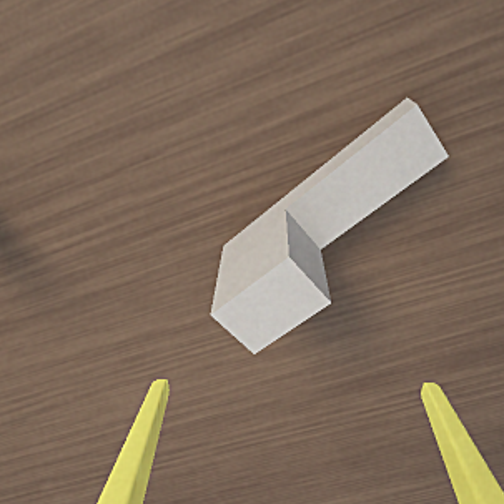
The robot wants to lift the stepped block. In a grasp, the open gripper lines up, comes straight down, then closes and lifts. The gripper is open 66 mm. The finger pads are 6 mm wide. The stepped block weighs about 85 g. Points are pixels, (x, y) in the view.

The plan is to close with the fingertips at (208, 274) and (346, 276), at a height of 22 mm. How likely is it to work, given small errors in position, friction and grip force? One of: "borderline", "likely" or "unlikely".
borderline
